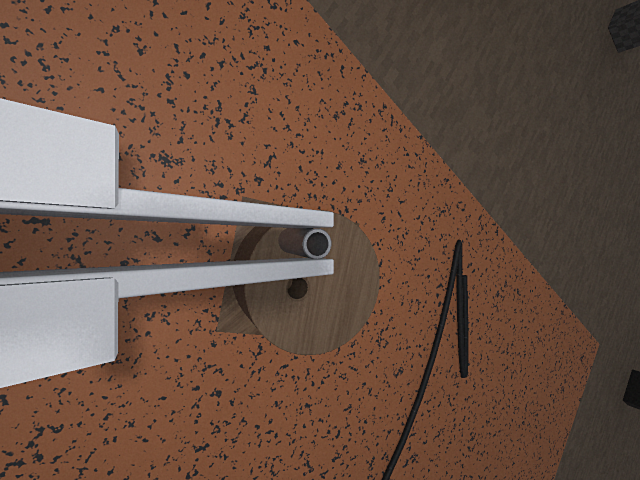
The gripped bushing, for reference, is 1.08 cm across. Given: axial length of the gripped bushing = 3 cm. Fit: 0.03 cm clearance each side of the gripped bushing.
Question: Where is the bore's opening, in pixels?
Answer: (298, 288)
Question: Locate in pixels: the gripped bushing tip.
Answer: (290, 240)
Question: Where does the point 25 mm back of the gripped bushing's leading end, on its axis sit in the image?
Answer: (312, 243)
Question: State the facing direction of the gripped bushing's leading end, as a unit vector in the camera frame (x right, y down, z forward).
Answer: [-0.38, -0.04, 0.92]
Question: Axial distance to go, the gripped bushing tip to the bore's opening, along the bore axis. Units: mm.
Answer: 28 mm
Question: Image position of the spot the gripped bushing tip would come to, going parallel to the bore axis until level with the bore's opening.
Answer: (272, 238)
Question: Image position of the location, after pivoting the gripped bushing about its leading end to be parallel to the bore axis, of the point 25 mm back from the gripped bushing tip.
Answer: (312, 242)
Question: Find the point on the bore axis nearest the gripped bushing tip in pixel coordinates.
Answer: (319, 299)
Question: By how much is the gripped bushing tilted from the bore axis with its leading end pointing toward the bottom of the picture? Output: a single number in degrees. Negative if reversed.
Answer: -0.3
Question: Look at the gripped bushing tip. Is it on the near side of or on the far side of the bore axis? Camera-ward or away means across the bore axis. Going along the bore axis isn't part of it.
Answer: Near side
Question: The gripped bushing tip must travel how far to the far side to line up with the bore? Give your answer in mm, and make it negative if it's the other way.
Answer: 22
